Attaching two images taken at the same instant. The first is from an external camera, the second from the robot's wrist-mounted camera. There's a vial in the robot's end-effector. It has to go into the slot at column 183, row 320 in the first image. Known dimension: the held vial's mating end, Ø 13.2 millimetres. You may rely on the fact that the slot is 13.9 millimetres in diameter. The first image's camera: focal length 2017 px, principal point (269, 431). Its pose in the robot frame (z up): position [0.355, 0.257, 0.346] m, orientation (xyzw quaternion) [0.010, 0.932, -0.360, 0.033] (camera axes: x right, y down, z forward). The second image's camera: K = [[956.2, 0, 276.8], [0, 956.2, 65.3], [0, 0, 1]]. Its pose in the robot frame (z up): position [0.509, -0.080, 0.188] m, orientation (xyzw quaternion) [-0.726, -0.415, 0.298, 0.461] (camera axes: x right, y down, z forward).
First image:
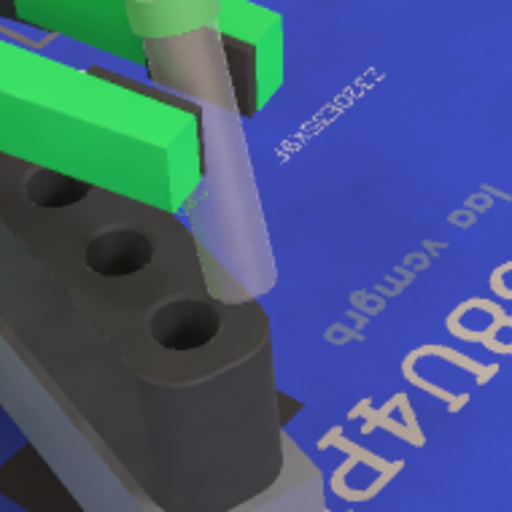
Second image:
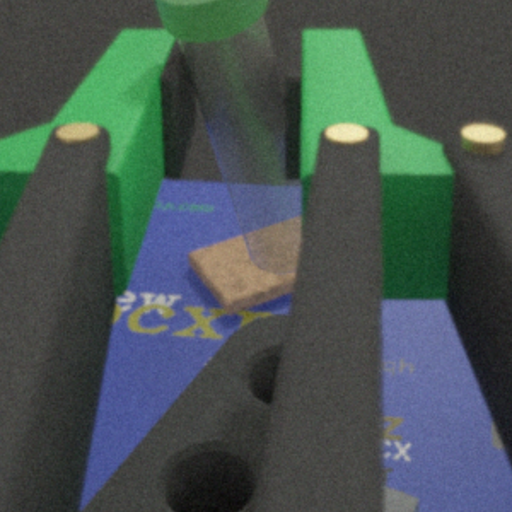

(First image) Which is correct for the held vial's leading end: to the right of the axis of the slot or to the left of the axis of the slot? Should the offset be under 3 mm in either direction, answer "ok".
Right
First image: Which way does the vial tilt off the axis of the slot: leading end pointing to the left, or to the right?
Right
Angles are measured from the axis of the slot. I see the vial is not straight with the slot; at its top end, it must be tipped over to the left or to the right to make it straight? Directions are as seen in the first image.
It must be tipped to the right.
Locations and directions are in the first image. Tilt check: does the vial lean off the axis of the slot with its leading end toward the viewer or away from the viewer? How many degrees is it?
15 degrees toward
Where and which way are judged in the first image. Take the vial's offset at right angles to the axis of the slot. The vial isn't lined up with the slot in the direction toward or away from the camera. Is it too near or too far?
Too near
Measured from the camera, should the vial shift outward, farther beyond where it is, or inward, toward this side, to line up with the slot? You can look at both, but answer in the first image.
Outward
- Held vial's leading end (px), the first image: (243, 286)
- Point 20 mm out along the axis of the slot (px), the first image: (173, 244)
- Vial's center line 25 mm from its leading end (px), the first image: (213, 166)
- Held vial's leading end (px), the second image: (285, 247)
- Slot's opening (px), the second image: (287, 374)
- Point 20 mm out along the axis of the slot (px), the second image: (281, 278)
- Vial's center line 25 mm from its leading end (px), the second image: (256, 148)
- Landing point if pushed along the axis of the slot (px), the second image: (289, 318)
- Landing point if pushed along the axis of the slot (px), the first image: (249, 346)
